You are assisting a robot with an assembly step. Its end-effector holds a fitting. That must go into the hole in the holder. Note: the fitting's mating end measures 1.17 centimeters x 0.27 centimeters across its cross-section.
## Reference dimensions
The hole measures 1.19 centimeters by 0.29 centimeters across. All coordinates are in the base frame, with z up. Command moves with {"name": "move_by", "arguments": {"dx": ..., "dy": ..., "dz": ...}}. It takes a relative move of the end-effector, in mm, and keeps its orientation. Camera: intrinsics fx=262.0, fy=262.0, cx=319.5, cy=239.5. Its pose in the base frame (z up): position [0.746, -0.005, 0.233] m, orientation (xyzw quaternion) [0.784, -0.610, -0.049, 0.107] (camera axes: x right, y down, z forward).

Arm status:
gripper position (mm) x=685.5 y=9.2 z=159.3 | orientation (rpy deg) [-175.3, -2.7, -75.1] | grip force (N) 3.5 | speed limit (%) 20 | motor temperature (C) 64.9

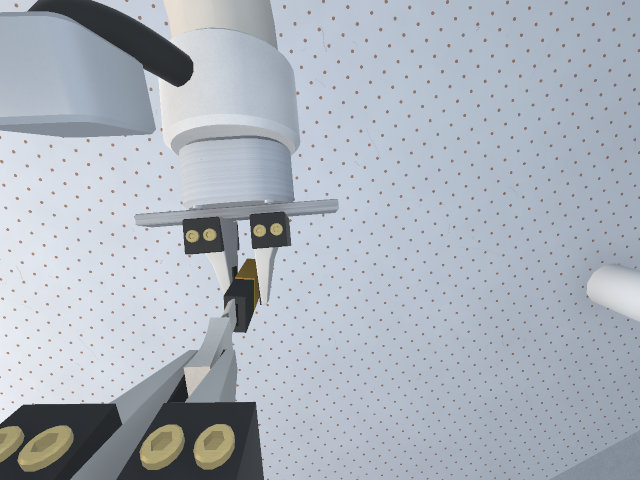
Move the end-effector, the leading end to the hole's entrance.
{"name": "move_by", "arguments": {"dx": -6.9, "dy": -0.2, "dz": -8.0}}
